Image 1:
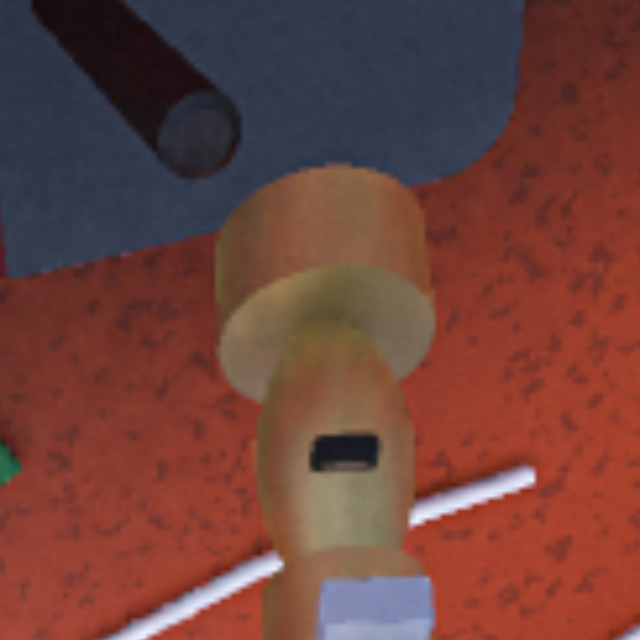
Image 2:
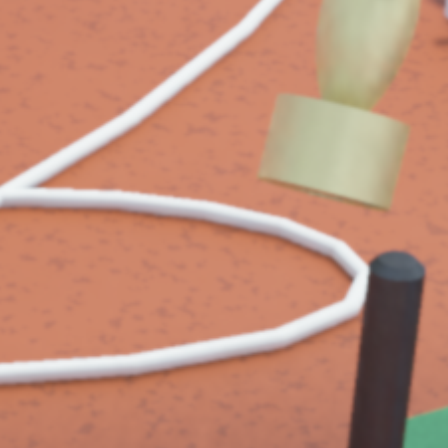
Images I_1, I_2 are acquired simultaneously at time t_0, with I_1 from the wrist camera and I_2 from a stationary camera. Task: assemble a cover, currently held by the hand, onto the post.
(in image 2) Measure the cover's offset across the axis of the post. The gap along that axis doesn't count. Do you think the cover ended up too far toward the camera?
No
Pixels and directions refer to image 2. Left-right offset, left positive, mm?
9.4 mm
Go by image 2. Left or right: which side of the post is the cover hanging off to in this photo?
left
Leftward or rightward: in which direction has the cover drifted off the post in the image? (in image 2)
Leftward
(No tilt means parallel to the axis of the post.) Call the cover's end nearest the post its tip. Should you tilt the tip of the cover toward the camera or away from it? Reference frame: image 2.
away
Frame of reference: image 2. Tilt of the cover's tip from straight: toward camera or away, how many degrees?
Toward, 27°
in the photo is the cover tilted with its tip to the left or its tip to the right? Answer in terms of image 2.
left
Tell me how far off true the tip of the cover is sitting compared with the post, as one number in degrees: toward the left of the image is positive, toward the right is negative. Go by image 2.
8°
